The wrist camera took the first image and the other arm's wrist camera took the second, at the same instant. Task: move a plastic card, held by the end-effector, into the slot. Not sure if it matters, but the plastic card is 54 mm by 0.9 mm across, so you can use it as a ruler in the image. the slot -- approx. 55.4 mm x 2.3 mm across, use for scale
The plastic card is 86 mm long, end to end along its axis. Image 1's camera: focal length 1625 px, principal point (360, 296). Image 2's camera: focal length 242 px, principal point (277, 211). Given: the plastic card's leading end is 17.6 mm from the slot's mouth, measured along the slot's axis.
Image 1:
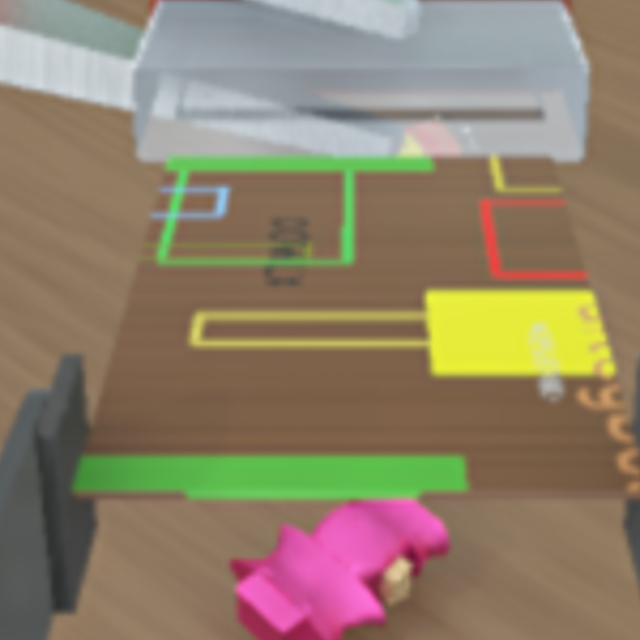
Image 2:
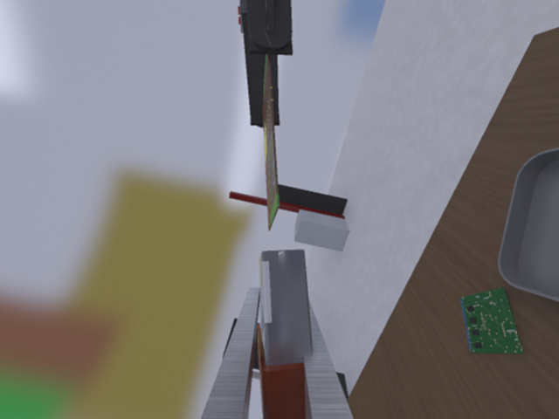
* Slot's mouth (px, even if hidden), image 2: (274, 257)
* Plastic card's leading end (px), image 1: (360, 158)
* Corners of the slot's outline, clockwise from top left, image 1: (177, 108), (543, 108), (542, 122), (178, 122)
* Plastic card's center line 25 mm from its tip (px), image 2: (270, 175)
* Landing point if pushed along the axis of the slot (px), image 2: (274, 257)
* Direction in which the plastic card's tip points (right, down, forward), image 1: [0.00, -0.44, 0.90]
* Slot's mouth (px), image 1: (360, 115)
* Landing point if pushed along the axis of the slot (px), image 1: (360, 115)
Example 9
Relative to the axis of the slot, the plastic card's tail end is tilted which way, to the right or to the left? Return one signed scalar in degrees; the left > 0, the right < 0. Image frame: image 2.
0
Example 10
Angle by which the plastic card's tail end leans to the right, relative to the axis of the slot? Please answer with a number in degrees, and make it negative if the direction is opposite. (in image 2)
0
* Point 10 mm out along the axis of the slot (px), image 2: (273, 236)
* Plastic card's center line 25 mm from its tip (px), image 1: (360, 230)
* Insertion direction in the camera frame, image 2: [0.06, 0.97, -0.25]
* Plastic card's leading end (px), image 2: (272, 221)
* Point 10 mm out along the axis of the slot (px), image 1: (360, 138)
